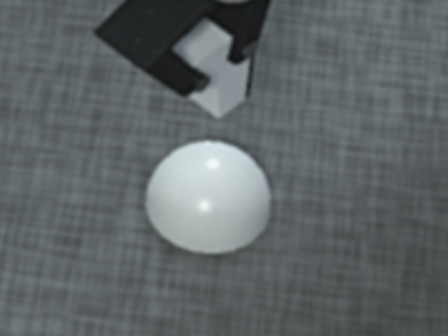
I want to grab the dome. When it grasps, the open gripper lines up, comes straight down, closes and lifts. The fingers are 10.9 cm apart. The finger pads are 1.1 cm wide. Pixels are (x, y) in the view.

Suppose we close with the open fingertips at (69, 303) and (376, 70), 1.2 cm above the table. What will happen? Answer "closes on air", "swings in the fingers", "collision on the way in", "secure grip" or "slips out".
slips out
